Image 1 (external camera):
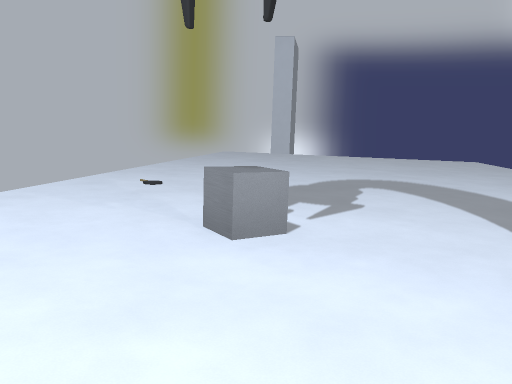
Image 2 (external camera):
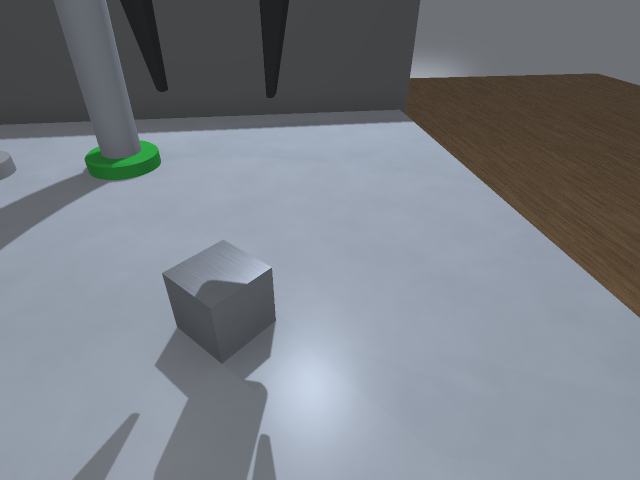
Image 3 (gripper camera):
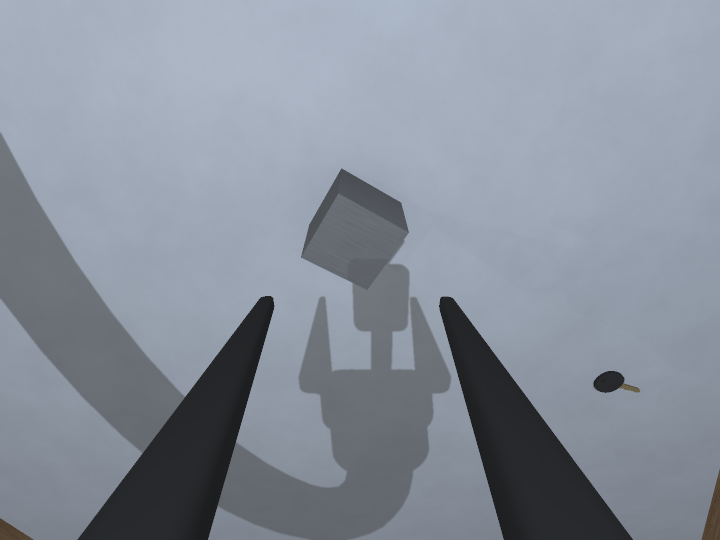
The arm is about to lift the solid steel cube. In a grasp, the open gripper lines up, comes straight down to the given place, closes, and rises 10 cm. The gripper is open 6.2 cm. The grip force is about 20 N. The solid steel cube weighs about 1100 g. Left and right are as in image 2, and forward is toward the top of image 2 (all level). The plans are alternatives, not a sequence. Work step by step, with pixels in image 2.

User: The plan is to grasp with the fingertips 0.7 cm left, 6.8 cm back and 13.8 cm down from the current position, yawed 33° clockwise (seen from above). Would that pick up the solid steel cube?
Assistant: Open fingertips: (185, 319) and (242, 370)
Their height above the table: 2.1 cm
Way in: a finger hits the solid steel cube at (178, 284).
Answer: No.

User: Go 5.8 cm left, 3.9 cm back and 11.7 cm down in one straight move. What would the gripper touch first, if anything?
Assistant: Path of the gripper's tip: (216, 93) to (141, 286)
Height above the table: 15.9 cm to 4.2 cm
After 12.5 cm, a finger hits the solid steel cube at (195, 276).
Answer: The solid steel cube

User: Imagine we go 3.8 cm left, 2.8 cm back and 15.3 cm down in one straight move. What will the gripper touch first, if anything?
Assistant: Path of the gripper's tip: (216, 93) to (185, 314)
Height above the table: 15.9 cm to 0.6 cm
After 11.3 cm, a finger hits the solid steel cube at (240, 262).
Answer: The solid steel cube

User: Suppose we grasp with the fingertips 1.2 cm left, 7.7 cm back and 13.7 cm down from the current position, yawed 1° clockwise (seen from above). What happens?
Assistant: Open fingertips: (154, 345) and (248, 360)
Their height above the table: 2.2 cm
Way in: clear.
Between the pads: nothing. They close 0.7 cm to the side of it.
Answer: The fingers miss it, and close on air.

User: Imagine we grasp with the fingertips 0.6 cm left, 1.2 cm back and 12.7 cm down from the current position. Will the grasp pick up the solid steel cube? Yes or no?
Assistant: Open fingertips: (189, 270) and (269, 279)
Their height above the table: 3.2 cm
Way in: clear.
The fingers overlap it by 2.0 cm from their tips.
They meet a corner or a slope.
That's too steep for friction to hold.
Answer: No
